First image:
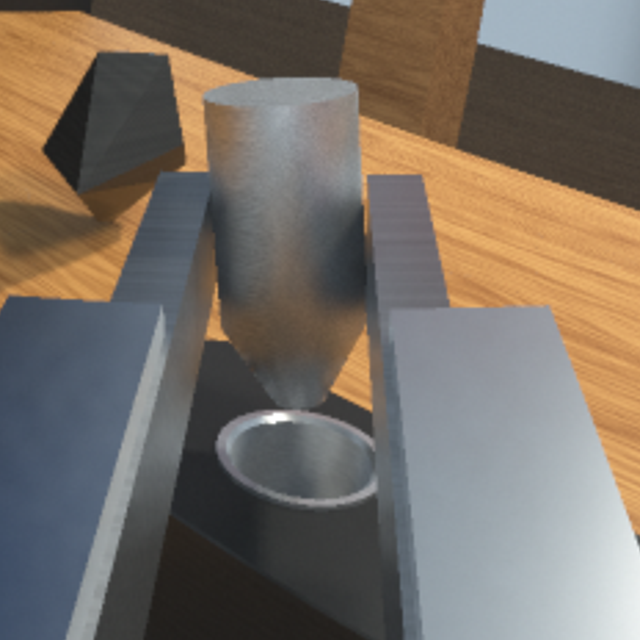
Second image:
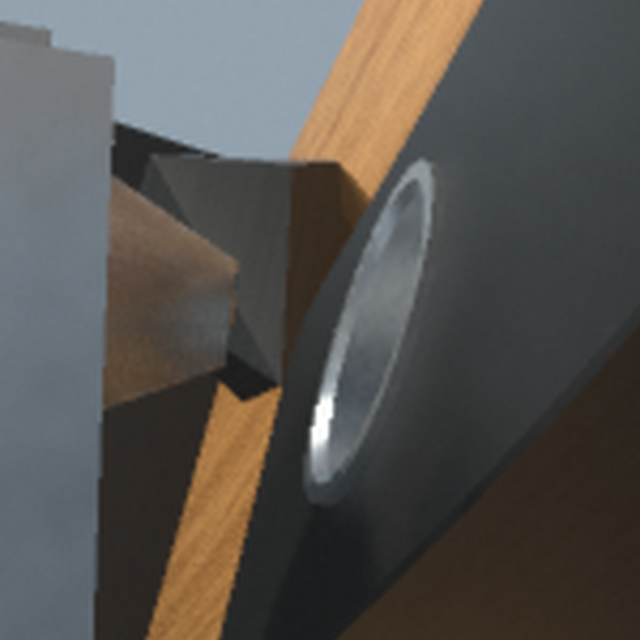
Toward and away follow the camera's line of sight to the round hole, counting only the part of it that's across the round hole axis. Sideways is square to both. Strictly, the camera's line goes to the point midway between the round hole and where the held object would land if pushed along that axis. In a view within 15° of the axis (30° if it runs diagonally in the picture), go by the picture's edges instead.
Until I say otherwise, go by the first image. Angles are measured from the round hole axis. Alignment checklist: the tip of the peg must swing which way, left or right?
left
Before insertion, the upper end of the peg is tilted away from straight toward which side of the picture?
Left
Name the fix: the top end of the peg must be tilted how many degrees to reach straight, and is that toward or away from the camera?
2 degrees toward the camera
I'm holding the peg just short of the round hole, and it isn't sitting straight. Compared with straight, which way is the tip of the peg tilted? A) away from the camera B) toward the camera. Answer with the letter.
B
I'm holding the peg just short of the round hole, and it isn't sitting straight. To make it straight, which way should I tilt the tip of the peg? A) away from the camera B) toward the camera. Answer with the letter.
A
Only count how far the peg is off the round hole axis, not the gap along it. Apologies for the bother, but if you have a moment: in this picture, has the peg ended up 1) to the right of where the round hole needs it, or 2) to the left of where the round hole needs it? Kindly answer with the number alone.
2
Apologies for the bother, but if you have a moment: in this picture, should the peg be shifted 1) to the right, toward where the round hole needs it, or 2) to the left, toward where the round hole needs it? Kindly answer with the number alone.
1
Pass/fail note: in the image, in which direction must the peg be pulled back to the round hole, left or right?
Right
